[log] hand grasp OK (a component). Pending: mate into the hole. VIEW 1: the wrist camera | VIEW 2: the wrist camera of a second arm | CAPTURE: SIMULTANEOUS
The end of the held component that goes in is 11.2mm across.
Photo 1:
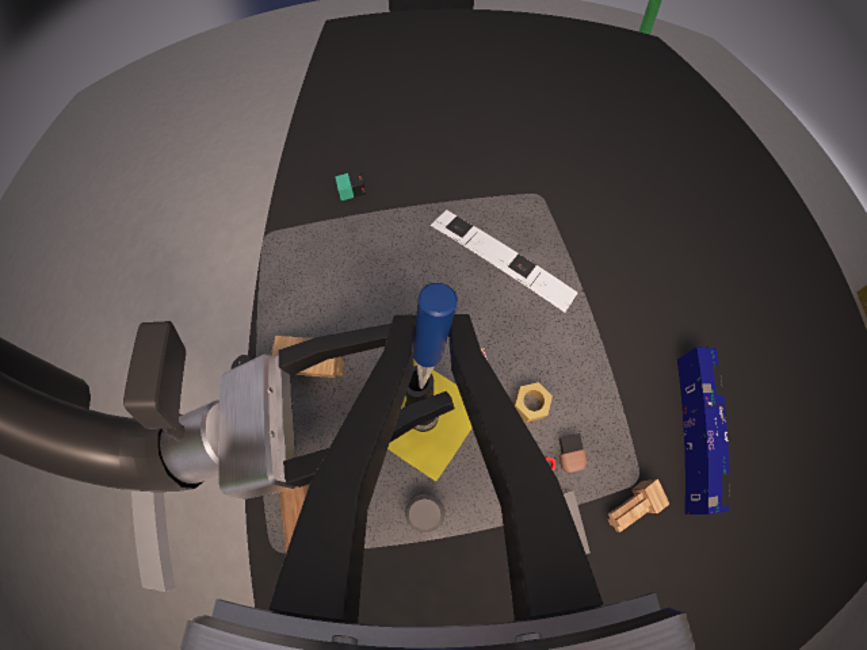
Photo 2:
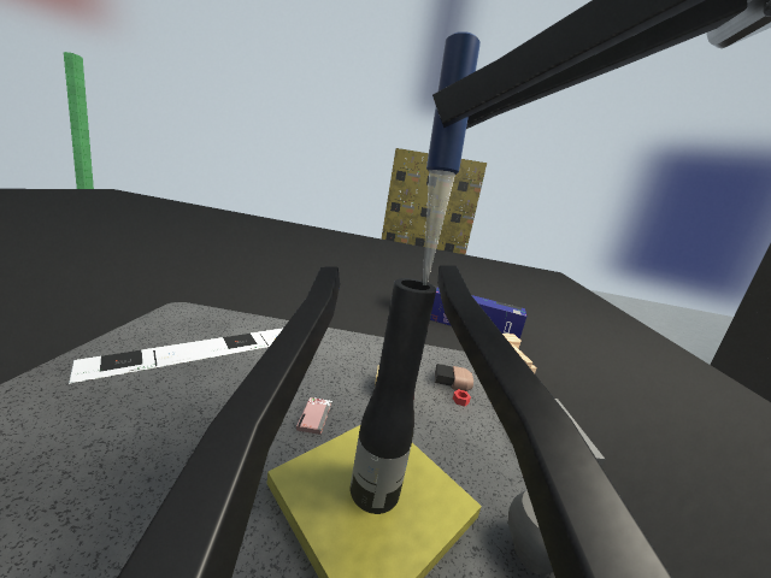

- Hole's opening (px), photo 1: (417, 380)
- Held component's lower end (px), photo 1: (421, 386)
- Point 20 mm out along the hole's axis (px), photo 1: (416, 370)
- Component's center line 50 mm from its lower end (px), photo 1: (427, 354)
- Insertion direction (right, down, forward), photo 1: [0.00, 0.42, 0.91]
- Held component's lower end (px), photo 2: (424, 284)
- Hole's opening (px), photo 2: (415, 284)
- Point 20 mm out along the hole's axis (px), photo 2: (423, 242)
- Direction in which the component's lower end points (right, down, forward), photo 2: [-0.13, 0.98, 0.17]
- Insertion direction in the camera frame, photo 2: [-0.16, 0.95, 0.27]
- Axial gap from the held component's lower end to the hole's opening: 0 mm
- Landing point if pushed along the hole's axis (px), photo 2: (424, 285)
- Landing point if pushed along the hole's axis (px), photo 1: (421, 387)
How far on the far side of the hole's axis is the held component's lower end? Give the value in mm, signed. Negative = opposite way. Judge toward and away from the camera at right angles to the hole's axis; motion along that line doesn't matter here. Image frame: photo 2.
2
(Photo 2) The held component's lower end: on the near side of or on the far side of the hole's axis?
Far side
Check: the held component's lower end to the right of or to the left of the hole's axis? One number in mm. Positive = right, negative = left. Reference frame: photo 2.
4
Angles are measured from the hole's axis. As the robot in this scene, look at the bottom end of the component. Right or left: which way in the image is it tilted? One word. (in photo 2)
right
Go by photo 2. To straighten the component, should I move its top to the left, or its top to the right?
Top to the right
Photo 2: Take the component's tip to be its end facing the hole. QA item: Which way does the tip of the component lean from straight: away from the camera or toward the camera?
The tip leans 5° toward the camera.
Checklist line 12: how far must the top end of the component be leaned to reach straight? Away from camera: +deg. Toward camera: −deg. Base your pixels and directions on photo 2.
-5°
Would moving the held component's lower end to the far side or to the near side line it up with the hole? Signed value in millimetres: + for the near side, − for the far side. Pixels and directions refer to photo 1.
-4
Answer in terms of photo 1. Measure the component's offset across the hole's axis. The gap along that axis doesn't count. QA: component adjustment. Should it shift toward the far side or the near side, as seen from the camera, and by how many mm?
Far side, 4 mm
